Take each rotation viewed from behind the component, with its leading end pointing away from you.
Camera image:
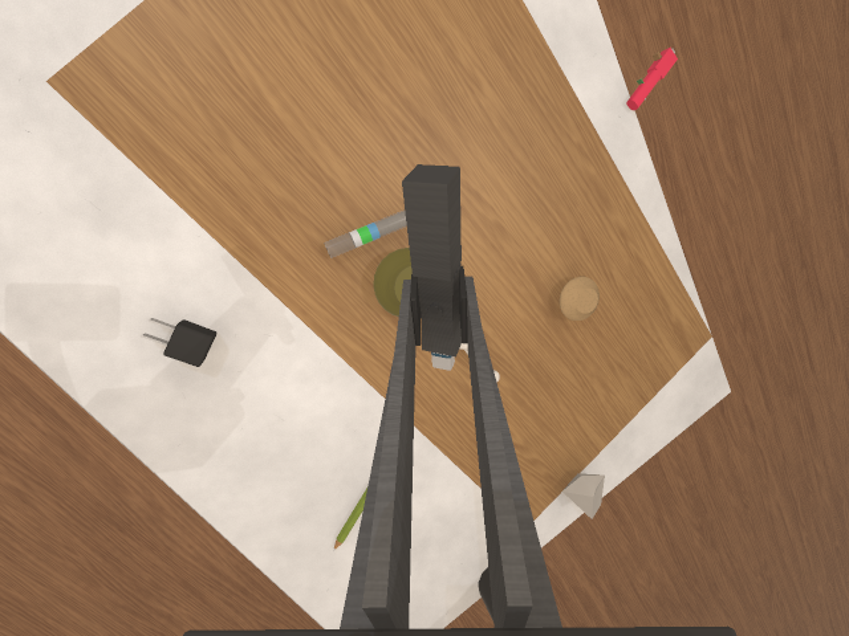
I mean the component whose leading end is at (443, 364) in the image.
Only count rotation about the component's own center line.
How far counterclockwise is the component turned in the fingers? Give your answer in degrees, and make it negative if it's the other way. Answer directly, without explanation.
-19
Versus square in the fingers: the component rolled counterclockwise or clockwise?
Clockwise
